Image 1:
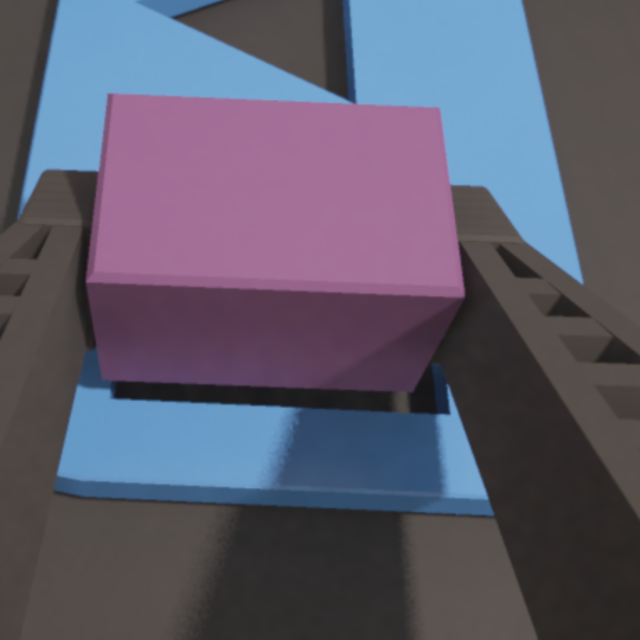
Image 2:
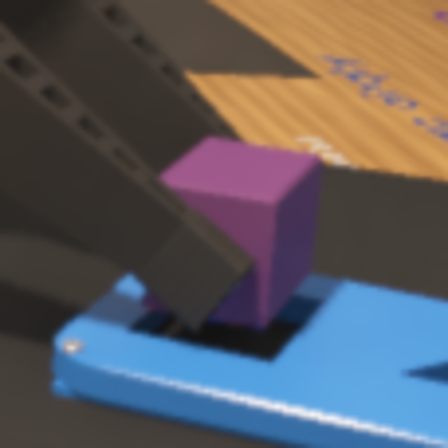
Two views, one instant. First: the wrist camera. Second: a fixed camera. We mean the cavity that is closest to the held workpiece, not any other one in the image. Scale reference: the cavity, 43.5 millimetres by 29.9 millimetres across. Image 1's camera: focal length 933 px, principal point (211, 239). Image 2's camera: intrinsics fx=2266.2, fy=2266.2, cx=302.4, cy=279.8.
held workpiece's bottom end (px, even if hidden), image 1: (257, 300)
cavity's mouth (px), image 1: (279, 305)
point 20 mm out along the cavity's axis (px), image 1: (294, 220)
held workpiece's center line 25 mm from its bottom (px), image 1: (274, 192)
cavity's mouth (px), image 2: (229, 315)
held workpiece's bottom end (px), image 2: (228, 292)
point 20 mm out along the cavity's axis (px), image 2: (242, 221)
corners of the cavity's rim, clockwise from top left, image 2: (124, 331), (190, 271), (326, 300), (272, 363)
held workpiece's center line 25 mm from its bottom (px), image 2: (239, 173)
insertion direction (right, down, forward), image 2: [-0.14, 0.94, 0.31]
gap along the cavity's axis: 0.0037 m
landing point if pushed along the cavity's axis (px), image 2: (226, 309)
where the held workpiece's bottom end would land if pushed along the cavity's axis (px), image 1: (255, 314)

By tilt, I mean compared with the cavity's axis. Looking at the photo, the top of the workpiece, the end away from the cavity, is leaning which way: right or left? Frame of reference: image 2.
left

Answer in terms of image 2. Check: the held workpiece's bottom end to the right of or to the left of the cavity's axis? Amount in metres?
left, 0.0007 m

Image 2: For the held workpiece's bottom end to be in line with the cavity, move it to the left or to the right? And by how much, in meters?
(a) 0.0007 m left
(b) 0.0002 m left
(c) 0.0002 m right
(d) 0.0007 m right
d

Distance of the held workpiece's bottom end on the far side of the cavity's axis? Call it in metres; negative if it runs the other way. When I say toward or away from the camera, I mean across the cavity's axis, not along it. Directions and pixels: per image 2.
0.0036

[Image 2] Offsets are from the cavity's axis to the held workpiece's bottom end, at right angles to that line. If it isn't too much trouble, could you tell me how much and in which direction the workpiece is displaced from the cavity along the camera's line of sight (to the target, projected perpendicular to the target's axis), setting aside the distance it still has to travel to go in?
3.6 mm away from the camera

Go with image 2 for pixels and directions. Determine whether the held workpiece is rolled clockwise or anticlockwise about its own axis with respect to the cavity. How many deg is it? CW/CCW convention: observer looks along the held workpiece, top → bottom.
anticlockwise, 1 degree

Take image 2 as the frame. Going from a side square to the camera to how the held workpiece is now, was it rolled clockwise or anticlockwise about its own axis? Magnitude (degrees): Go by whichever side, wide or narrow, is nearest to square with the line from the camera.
clockwise, 14 degrees

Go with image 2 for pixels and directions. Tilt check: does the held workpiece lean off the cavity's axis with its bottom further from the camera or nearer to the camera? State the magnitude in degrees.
0 degrees

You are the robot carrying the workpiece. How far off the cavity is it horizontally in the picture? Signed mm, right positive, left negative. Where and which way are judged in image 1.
-3.1 mm

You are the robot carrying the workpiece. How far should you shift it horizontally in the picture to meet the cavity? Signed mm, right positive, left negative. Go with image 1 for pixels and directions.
+3.1 mm

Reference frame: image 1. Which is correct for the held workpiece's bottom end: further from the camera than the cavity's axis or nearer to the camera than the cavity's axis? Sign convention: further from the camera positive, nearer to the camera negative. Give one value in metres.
-0.0020

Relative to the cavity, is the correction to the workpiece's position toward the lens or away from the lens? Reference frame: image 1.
Away from the lens
